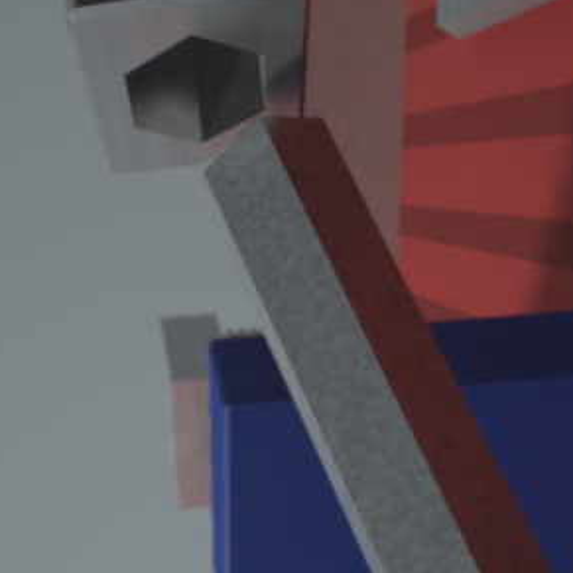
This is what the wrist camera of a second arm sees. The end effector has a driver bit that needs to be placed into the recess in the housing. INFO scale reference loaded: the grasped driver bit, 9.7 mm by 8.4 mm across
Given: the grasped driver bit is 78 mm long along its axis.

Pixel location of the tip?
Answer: (262, 164)
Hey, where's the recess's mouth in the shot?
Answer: (197, 93)
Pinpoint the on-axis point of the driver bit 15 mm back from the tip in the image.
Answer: (349, 348)
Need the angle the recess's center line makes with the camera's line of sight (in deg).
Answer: 53.8
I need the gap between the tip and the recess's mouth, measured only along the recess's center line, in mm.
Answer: 3
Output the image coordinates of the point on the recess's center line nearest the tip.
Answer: (202, 141)
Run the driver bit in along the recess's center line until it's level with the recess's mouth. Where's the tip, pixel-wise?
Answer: (257, 118)
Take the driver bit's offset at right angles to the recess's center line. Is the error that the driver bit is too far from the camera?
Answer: Yes
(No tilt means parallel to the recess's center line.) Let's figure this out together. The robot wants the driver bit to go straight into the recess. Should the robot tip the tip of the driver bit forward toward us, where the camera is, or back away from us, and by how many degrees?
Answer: Forward toward us, 7.6 degrees.
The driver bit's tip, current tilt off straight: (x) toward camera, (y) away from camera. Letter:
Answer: y
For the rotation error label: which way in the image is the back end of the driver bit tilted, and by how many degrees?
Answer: Right, 16.1°
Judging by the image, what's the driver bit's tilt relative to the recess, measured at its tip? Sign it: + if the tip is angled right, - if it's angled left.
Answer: -16.1°
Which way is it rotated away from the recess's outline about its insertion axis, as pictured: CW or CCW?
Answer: CCW
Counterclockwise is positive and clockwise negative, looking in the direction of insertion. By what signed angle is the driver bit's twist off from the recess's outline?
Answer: +2.9°
